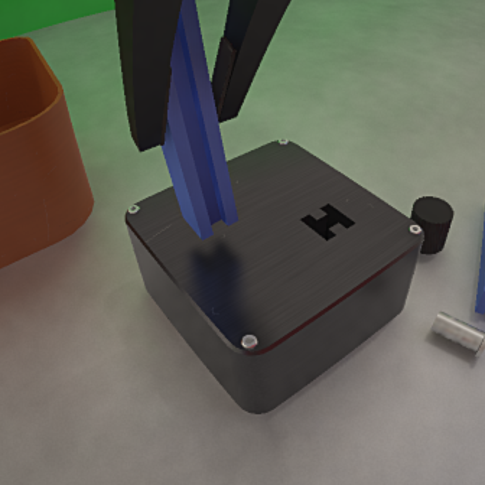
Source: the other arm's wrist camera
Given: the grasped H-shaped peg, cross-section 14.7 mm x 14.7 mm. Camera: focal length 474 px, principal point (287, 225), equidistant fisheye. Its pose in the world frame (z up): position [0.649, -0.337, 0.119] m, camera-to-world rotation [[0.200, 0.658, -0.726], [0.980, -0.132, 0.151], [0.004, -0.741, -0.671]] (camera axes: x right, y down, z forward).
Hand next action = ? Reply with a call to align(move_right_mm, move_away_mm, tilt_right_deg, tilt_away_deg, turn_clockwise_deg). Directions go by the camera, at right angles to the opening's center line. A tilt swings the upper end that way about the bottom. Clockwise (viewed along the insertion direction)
align(43.1, 7.5, 5, 4, -3)
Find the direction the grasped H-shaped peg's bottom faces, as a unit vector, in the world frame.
[-0.05, 0.09, -0.99]
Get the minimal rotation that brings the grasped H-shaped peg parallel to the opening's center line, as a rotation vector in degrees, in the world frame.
[-5, -3, 0]
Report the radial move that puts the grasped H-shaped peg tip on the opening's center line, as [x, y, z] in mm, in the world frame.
[-0.6, 43.7, 0.0]
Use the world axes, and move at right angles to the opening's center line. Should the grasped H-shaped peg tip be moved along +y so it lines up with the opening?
Yes
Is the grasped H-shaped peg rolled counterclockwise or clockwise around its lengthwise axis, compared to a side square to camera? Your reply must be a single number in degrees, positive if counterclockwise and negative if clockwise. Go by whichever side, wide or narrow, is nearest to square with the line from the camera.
+19
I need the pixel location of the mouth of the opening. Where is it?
(327, 221)
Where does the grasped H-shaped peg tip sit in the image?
(210, 218)
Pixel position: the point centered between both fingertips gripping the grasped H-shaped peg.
(185, 128)
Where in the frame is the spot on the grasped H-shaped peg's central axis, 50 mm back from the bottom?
(179, 97)
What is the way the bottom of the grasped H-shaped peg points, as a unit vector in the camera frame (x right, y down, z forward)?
[0.08, 0.69, 0.72]
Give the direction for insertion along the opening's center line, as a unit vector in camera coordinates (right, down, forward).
[0.00, 0.74, 0.67]
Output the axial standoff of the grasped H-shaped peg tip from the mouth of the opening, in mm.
9.4 mm
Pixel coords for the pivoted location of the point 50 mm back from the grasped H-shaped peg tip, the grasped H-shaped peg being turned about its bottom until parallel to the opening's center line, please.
(194, 90)
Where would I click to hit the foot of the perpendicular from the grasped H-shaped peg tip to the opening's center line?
(329, 202)
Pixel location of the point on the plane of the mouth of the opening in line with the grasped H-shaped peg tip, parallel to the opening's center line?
(213, 238)
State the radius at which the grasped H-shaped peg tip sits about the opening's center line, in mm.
43.7 mm
